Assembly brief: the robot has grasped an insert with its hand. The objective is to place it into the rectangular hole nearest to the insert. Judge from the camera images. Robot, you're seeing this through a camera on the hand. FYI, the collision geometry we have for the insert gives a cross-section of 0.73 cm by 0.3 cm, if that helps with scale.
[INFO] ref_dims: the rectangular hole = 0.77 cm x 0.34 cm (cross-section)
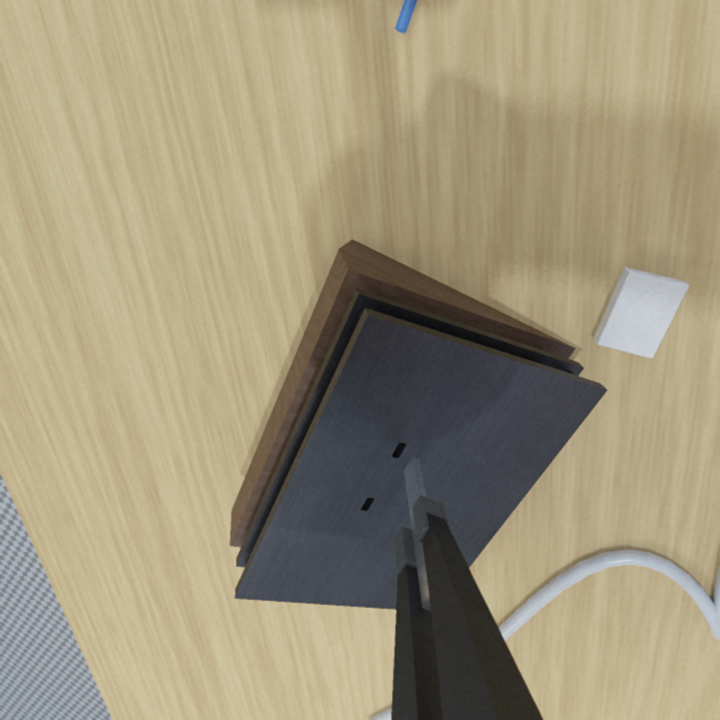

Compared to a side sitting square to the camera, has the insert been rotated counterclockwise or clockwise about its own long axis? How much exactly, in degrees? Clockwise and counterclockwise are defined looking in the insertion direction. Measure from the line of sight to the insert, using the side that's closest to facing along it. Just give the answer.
34° clockwise

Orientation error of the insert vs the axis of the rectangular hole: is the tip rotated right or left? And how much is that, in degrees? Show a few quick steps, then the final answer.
Tip at [411, 465]
10 mm back along its center line: [414, 482]
If it were straight, that would be at [419, 485]
The difference has a component of 3.6 px left
At about 2.85 px/mm, that's 3.6 / 2.85 = 1.3 mm
Its rear end leans asin(1.3 / 10) = 7° that way, so its tip points right
=> 7° right

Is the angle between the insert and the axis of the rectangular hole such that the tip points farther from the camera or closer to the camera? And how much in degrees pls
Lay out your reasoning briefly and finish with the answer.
Tip at [411, 465]
10 mm back along its center line: [414, 482]
If it were straight, that would be at [419, 485]
The difference has a component of 4.1 px closer to the camera
At about 1.91 px/mm, that's 4.1 / 1.91 = 2.1 mm
Its rear end leans asin(2.1 / 10) = 12° that way, so its tip points farther from the camera
=> 12° farther

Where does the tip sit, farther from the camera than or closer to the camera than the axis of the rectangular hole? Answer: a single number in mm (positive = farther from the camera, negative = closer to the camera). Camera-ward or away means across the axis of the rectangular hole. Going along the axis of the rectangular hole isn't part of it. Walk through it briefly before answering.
Tip at [411, 465], rectangular hole at [398, 450]
Gap along the axis ≈ 7.5 mm
Pushed straight in, it lands at [406, 451]
Its miss has a component of 3.5 px farther from the camera
Scale that way ≈ 1.87 px/mm
Offset = 3.5 / 1.87 = 1.9 mm
=> 1.9

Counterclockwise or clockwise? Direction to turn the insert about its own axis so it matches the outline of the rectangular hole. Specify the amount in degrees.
1° counterclockwise
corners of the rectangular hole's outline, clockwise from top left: [399, 442], [407, 443], [398, 458], [390, 457]
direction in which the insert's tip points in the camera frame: [0.00, -0.38, 0.92]
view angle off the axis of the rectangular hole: 46°
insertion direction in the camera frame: [-0.19, -0.52, 0.83]
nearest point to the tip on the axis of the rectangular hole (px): [404, 464]
